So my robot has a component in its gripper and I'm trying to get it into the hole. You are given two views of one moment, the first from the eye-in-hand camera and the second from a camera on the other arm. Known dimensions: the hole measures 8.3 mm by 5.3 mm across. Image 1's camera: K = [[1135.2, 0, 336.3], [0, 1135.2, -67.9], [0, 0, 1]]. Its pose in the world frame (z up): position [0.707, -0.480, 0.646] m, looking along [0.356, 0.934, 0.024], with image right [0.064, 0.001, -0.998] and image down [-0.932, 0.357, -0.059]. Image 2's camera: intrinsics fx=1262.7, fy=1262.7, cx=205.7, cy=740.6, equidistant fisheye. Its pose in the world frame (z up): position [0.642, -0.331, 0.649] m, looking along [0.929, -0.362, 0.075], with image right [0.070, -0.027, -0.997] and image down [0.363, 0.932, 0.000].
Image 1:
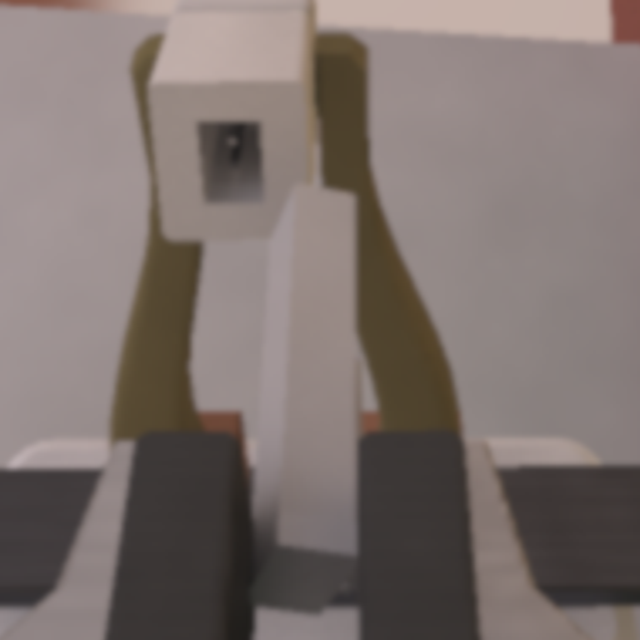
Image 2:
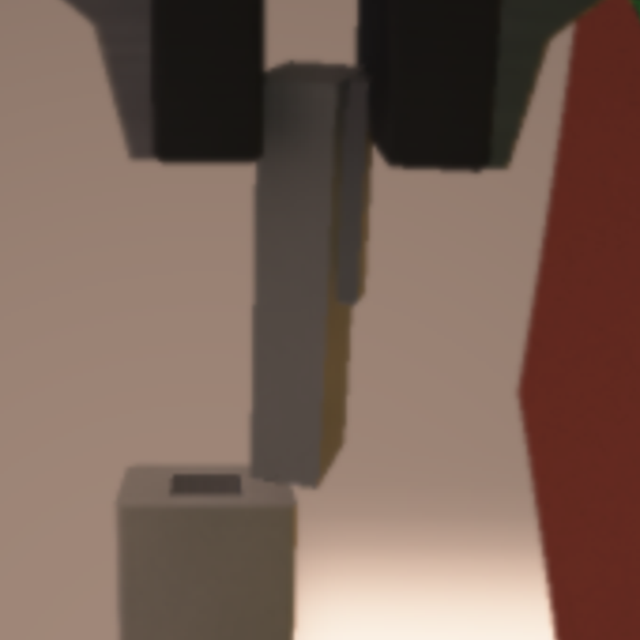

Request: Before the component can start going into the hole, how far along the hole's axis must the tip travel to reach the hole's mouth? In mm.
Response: 2 mm
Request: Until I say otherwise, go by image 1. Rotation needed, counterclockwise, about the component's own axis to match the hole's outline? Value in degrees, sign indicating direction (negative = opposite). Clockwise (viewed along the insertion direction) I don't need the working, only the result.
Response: 19
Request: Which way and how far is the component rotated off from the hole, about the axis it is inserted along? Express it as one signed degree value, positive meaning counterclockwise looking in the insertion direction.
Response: -19°
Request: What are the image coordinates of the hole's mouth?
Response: (231, 163)
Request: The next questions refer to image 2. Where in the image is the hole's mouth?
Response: (206, 484)
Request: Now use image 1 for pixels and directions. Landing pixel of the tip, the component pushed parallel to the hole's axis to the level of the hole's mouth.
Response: (312, 198)
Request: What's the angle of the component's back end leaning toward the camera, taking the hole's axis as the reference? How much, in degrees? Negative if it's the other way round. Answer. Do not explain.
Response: -15
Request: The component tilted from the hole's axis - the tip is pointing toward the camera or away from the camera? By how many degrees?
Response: Toward, 15°
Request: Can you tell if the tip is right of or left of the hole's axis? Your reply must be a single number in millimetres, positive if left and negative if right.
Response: -7
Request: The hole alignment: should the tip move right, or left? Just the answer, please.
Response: Left
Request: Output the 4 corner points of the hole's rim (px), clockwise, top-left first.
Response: (196, 121), (260, 121), (265, 203), (203, 204)
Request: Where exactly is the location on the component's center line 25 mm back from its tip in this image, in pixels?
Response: (301, 523)
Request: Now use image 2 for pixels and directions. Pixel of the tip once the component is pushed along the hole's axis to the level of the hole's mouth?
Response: (297, 494)
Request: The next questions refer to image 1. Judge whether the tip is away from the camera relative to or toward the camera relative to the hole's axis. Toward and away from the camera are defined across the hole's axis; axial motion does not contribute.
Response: Away
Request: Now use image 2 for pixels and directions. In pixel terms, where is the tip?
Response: (298, 463)
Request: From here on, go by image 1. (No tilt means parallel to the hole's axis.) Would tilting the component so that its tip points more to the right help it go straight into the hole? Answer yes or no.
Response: yes
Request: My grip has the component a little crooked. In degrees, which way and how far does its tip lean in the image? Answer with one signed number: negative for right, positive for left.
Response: 2°
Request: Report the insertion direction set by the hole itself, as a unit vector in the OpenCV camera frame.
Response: [0.02, -0.39, 0.92]
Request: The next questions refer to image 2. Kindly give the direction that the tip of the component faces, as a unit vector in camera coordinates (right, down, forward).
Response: [0.00, 0.78, 0.62]
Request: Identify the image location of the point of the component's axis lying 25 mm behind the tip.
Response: (310, 124)
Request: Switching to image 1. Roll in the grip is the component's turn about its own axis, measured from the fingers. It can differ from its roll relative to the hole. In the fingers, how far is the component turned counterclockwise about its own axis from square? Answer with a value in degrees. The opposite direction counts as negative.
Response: -19
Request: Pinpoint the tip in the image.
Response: (311, 215)
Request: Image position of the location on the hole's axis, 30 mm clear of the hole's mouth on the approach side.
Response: (180, 453)
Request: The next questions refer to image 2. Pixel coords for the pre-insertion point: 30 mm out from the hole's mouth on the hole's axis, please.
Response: (206, 88)
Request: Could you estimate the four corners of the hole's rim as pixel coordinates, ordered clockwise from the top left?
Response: (172, 474), (239, 474), (242, 495), (169, 495)
